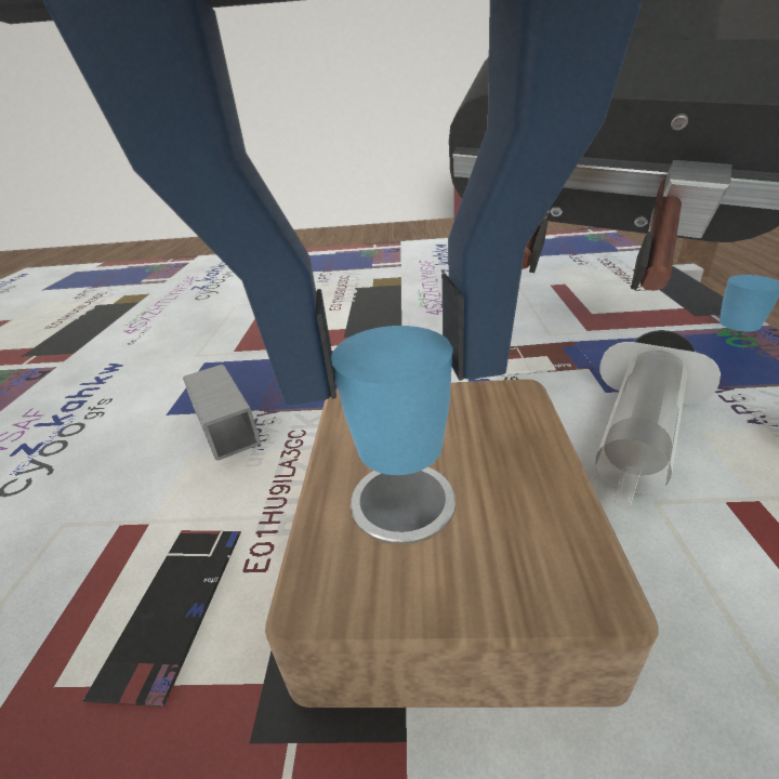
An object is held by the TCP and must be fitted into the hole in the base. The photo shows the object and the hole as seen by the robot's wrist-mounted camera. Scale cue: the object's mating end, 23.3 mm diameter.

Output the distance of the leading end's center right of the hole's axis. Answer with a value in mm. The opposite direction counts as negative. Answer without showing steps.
0.4
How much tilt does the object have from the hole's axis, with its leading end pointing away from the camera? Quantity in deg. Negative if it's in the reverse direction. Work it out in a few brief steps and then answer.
Leading end at [399, 445]
20 mm back along its center line: [393, 372]
If it were straight, that would be at [394, 372]
The difference has a component of 0.0 px towards the camera
At about 2.41 px/mm, that's 0.0 / 2.41 = 0.0 mm
Its tail end leans asin(0.0 / 20) = 0° that way
So: 0
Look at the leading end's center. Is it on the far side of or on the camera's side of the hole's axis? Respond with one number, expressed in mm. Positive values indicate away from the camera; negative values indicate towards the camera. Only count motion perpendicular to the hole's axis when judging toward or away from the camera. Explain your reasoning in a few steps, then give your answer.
Leading end at [399, 445], hole at [402, 497]
Gap along the axis ≈ 26.4 mm
Pushed straight in, it lands at [406, 522]
Its miss has a component of 25.4 px towards the camera
Scale that way ≈ 2.78 px/mm
Offset = 25.4 / 2.78 = 9.1 mm
So: -9.1
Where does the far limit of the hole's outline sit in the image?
[400, 468]
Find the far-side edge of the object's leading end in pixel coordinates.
[397, 421]
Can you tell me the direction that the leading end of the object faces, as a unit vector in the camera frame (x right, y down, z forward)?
[0.08, 0.83, 0.55]
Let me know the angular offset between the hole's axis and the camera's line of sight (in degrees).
44
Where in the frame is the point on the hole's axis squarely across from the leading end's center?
[396, 422]
